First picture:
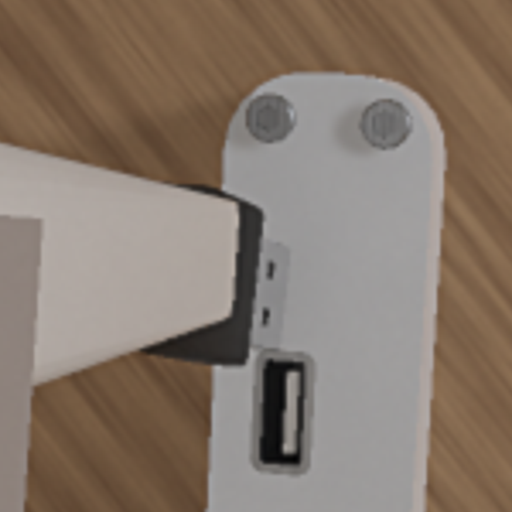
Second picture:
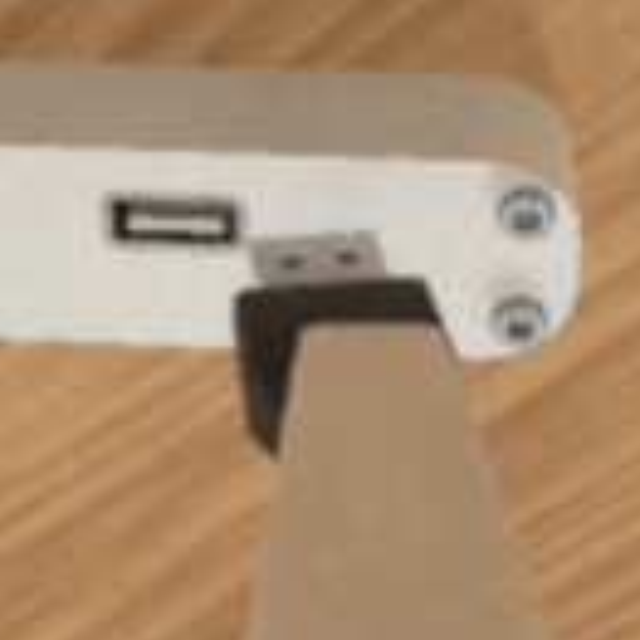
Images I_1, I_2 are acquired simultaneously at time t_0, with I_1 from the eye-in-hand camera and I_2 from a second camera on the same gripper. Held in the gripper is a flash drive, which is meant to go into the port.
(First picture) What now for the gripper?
Tilt the flash drive's back end 10.6 deg to the right and 12.4 deg toward the bottom of the picture, pivoting on its tip. Move the flash drive 0.6 mm to the right and 14.3 mm toward the bottom of the picture. Then slide it straight in.
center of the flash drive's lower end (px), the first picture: (268, 298)
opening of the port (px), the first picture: (282, 412)
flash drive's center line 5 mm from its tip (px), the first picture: (251, 293)
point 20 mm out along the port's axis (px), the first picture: (247, 445)
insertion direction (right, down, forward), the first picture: [0.22, -0.08, 0.97]
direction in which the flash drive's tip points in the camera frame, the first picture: [0.39, 0.14, 0.91]
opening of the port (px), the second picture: (174, 222)
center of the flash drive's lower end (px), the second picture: (312, 254)
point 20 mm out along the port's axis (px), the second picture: (142, 359)
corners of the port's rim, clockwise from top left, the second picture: (110, 199), (236, 204), (238, 245), (113, 240)
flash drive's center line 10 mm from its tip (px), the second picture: (327, 304)
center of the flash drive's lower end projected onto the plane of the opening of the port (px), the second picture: (316, 217)
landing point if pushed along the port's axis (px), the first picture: (277, 292)
